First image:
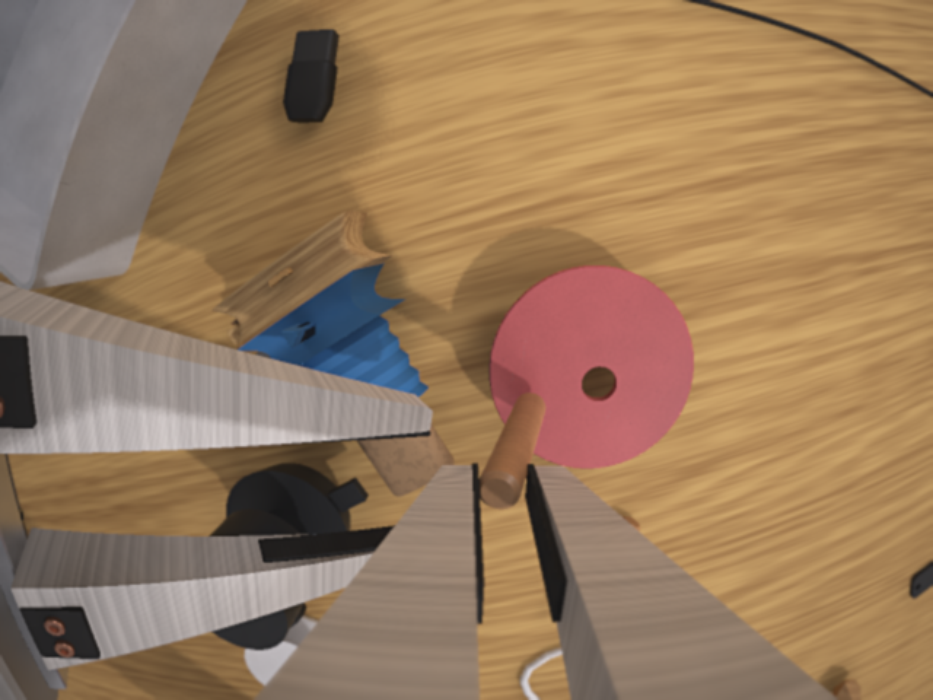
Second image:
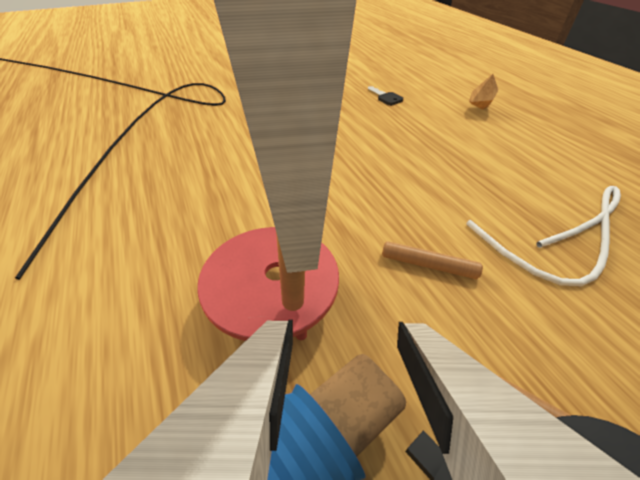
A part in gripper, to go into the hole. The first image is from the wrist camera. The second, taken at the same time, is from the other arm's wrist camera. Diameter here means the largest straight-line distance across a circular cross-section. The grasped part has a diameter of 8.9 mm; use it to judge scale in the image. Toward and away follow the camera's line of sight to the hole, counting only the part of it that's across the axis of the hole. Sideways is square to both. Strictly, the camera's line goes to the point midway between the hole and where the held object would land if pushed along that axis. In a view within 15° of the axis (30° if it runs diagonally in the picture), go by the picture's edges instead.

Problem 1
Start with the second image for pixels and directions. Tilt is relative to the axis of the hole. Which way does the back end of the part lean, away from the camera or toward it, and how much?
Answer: Toward the camera, 9 degrees.
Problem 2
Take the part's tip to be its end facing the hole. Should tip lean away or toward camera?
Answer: toward
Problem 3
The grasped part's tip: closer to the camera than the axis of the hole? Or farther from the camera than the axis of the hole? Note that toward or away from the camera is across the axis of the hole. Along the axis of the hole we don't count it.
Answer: closer
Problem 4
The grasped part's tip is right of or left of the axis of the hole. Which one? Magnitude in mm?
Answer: right, 5 mm
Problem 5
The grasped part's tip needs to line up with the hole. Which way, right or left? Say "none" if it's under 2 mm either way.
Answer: left
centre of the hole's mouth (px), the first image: [599, 384]
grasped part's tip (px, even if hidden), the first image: [530, 406]
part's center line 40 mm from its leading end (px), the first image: [506, 470]
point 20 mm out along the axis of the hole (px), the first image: [612, 406]
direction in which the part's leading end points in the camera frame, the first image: [0.25, -0.24, 0.94]
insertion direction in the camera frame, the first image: [0.08, -0.22, 0.97]
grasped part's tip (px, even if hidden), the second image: [293, 301]
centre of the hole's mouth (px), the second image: [276, 271]
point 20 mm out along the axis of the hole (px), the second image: [272, 239]
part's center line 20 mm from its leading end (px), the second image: [292, 277]
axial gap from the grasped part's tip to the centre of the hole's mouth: 4 mm
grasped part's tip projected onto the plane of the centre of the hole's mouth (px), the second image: [293, 307]
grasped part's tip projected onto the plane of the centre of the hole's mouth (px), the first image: [530, 401]
